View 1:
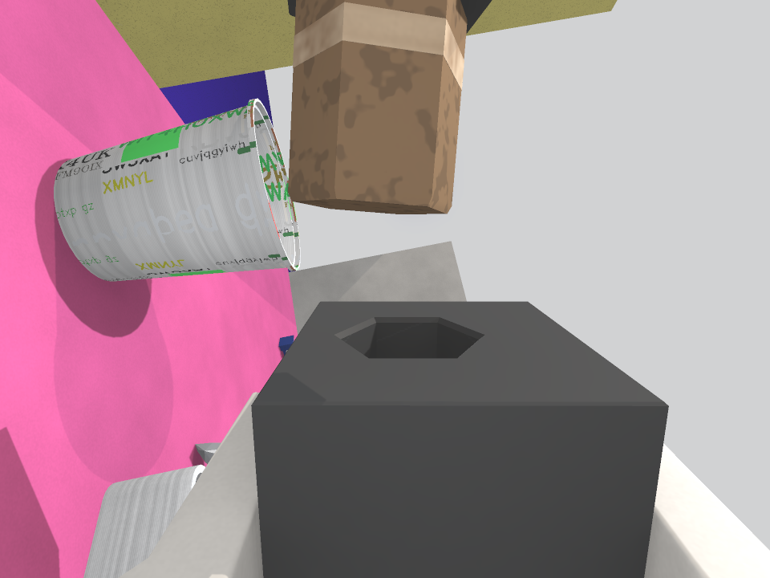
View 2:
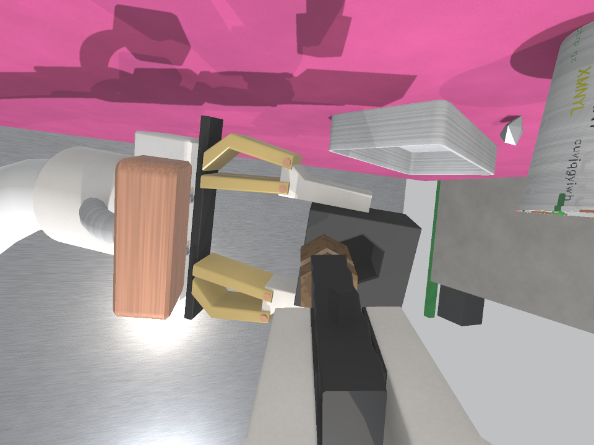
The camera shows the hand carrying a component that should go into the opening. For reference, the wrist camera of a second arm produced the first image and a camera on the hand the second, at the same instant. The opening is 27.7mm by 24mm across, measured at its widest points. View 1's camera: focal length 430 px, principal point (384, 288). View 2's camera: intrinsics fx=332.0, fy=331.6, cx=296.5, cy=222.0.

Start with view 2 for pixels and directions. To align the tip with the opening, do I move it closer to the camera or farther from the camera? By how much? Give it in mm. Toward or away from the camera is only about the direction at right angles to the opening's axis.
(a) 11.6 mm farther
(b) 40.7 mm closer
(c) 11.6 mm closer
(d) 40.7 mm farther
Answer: a

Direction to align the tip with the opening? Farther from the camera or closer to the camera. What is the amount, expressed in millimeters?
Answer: 11.6 mm farther

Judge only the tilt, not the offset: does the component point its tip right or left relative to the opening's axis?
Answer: left

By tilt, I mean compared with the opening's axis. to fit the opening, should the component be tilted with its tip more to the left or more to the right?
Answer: right

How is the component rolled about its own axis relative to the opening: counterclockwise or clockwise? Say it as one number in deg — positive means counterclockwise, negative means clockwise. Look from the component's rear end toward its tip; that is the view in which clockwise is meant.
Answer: 10

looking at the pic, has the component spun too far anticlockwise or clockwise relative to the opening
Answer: anticlockwise

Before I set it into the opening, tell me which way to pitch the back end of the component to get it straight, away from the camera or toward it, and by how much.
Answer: Toward the camera by 5°
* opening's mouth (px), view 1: (409, 334)
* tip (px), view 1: (372, 207)
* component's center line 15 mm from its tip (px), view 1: (378, 99)
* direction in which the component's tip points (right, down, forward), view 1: [-0.07, 0.99, 0.11]
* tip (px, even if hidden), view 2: (323, 257)
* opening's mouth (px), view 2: (357, 260)
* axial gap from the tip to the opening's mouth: 25.2 mm
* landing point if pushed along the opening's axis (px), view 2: (324, 242)
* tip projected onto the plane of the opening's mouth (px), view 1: (373, 371)
